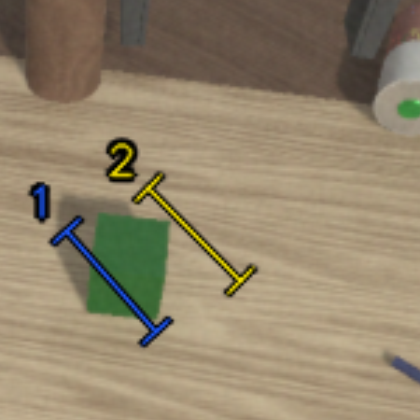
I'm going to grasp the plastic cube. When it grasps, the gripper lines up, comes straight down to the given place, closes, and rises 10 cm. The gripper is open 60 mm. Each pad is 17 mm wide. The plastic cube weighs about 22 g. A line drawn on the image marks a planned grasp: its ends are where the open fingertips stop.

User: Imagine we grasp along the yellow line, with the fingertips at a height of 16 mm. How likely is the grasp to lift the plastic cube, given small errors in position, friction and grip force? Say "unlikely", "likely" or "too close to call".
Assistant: unlikely
